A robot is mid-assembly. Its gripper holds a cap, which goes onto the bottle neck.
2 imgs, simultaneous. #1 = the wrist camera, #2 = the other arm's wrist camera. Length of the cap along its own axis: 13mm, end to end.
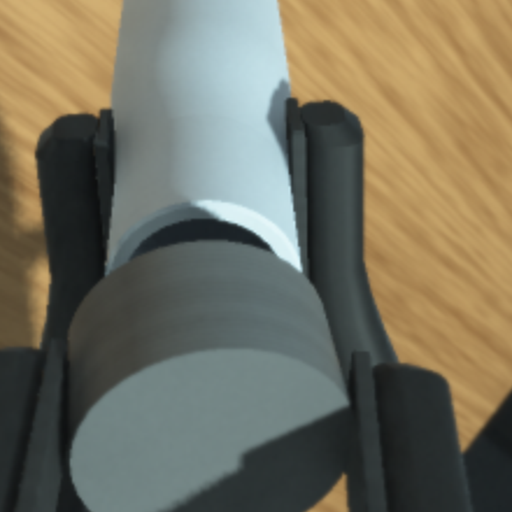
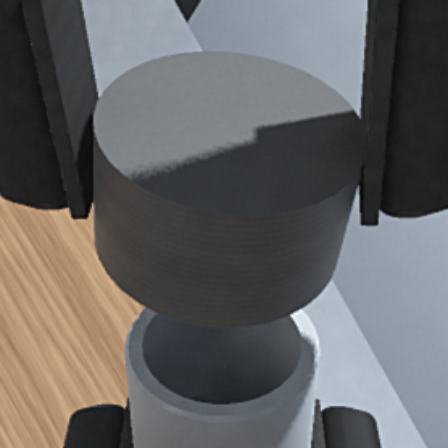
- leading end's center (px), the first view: [197, 339]
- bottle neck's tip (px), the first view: [203, 286]
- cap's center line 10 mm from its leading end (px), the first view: [210, 425]
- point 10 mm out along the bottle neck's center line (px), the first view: [204, 352]
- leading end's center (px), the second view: [217, 235]
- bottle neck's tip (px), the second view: [222, 341]
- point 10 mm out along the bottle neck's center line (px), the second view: [222, 264]
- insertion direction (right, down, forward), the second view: [-0.01, 0.81, 0.59]
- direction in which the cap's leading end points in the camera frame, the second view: [-0.11, 0.75, 0.65]
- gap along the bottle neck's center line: 11.3 mm
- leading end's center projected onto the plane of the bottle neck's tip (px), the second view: [217, 322]
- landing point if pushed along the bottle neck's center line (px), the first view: [197, 264]
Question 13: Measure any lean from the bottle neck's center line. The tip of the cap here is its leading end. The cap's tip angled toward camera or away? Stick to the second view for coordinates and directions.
away
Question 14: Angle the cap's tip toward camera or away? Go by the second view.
toward
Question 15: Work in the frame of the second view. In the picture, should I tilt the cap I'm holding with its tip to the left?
No
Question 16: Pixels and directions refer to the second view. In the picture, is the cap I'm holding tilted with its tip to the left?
Yes
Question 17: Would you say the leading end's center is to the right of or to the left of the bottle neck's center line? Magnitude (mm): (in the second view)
0.4 mm left
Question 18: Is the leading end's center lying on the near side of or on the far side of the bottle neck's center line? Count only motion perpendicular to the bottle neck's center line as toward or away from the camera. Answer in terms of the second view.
far side
